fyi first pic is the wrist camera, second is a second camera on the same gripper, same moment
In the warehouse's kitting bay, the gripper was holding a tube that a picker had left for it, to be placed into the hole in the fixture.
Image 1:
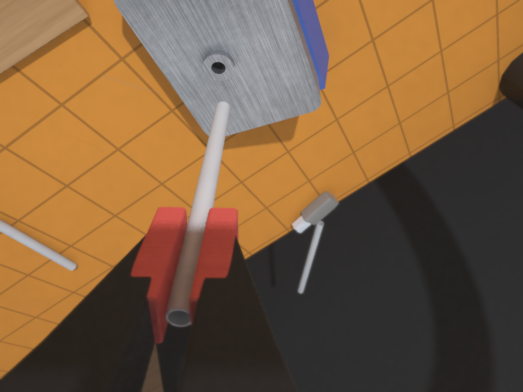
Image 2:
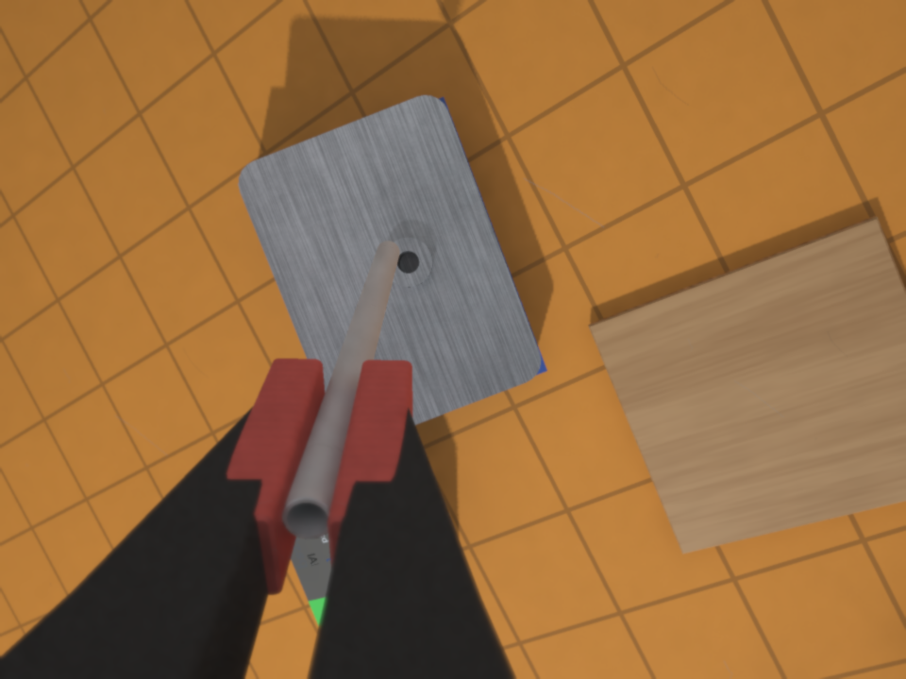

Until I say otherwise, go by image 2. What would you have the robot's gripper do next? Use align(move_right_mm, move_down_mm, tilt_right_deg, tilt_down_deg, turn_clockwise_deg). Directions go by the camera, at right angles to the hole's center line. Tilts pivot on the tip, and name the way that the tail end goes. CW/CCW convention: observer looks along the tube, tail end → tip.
align(3.9, 1.9, 0, -19, 0)

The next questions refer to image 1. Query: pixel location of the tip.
(223, 108)

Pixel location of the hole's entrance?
(218, 68)

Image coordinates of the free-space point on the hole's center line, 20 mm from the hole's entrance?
(215, 92)

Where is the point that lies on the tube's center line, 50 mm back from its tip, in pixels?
(212, 158)

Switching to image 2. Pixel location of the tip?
(388, 251)

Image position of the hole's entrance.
(408, 262)

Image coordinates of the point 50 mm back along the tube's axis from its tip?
(370, 312)

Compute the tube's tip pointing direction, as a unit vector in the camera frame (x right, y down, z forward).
[-0.01, -0.39, 0.92]

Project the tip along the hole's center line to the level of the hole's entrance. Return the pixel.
(396, 256)

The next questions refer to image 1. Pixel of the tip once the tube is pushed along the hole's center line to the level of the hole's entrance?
(226, 70)

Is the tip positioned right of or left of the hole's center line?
right

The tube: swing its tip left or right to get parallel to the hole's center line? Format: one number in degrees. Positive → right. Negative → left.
-3
